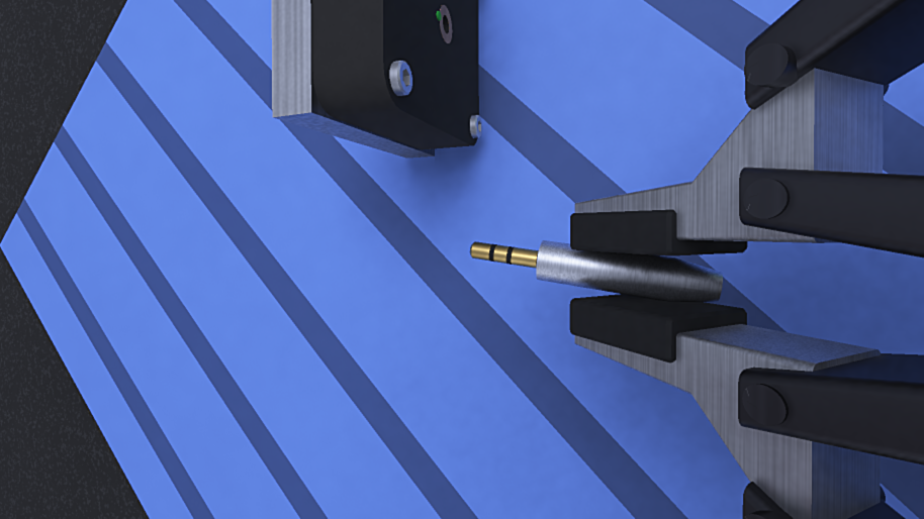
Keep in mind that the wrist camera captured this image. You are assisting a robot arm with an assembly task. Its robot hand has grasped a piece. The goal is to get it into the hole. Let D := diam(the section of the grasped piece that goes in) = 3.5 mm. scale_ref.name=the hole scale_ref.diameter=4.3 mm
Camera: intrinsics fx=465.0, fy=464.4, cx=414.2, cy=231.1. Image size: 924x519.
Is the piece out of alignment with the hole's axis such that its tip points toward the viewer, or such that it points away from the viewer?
Away

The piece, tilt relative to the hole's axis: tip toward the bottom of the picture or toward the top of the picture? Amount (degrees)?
Up, 7 degrees

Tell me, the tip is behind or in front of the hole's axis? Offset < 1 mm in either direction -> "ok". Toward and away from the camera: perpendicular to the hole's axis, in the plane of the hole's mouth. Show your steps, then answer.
Tip at x=471, y=249, hole at x=445, y=24
Gap along the axis ≈ 10.2 mm
Pushed straight in, it lands at x=426, y=248
Its miss has a component of 37.7 px toward the viewer
Scale that way ≈ 1.63 px/mm
Offset = 37.7 / 1.63 = 23.1 mm
Answer: In front
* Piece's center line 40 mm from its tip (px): x=695, y=283
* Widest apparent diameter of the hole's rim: 19 px
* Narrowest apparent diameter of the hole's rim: 6 px
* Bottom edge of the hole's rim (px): x=446, y=33
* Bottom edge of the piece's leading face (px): x=471, y=255
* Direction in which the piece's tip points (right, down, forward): [-0.90, -0.13, 0.42]
